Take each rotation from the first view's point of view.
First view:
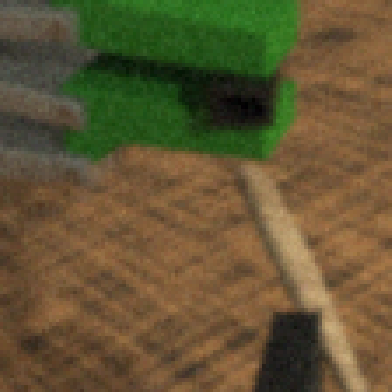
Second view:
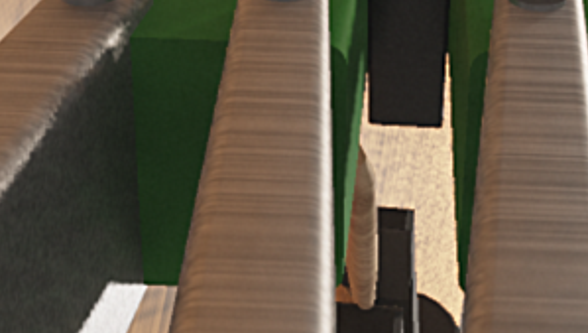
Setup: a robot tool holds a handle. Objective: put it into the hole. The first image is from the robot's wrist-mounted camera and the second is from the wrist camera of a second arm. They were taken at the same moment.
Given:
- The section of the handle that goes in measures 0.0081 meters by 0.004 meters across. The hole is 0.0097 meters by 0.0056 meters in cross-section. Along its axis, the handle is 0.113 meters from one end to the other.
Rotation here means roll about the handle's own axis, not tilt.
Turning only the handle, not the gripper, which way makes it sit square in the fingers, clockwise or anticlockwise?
Anticlockwise
